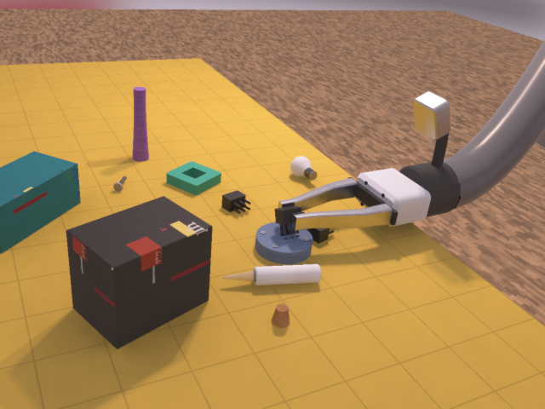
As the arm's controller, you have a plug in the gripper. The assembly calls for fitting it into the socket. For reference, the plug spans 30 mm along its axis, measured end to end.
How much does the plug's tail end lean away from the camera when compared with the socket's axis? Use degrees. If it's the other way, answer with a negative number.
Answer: 18

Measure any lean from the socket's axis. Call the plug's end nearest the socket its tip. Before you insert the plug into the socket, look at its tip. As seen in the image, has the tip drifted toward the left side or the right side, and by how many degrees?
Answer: The right side, 11 degrees

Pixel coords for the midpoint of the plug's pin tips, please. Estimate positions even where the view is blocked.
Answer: (289,233)

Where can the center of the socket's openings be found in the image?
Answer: (289,235)

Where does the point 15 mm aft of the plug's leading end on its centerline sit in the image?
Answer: (288,220)

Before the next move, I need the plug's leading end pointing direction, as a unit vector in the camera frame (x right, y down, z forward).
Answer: [0.08, 0.98, 0.17]

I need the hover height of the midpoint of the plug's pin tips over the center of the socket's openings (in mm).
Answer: 2.2

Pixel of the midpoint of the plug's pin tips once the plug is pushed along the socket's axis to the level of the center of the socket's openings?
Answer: (289,235)
